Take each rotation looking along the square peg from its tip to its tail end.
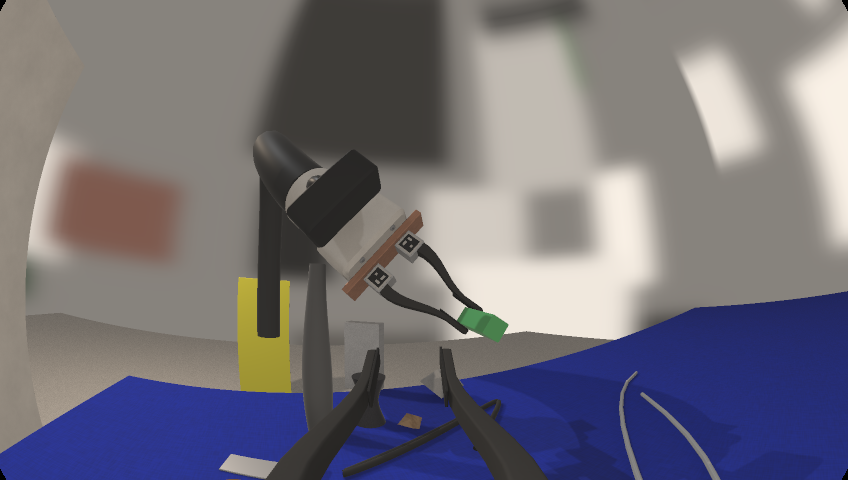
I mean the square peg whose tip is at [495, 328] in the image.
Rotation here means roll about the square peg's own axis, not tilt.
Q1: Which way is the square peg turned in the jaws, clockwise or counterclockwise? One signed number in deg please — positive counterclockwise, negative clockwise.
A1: 8
